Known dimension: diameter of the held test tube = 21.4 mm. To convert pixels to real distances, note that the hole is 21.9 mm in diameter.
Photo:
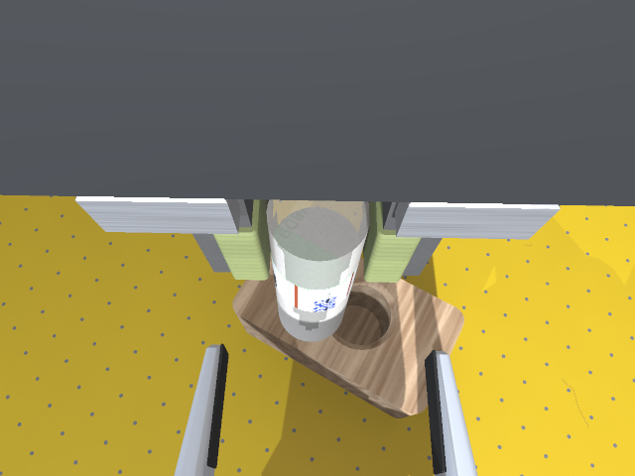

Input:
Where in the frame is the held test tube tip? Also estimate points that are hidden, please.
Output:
[311, 310]

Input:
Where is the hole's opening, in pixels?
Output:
[360, 312]

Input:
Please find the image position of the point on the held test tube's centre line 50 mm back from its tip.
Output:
[315, 249]

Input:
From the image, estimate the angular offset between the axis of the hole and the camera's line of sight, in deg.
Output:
15°

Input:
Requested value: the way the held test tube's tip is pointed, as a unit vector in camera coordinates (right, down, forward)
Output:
[-0.03, 0.42, 0.91]

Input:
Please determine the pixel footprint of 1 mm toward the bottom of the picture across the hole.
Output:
2.8

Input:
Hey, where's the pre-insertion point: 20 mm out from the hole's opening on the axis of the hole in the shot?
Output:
[366, 297]

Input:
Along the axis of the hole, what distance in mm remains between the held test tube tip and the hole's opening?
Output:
Can't tell exactly when looking along the axis: roughly 8 to 27 mm. A side view would settle it.

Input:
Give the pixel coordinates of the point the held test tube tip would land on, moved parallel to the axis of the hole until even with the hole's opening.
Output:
[311, 318]

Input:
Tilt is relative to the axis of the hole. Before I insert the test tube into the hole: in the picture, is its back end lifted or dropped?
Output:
Lifted

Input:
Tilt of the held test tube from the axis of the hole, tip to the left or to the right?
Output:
Left

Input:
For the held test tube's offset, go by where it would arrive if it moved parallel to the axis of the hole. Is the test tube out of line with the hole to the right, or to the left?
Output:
left

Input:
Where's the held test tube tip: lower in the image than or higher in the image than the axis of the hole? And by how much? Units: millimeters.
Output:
Lower, 1.9 mm

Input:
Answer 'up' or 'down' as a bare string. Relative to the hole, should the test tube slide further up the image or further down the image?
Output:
up
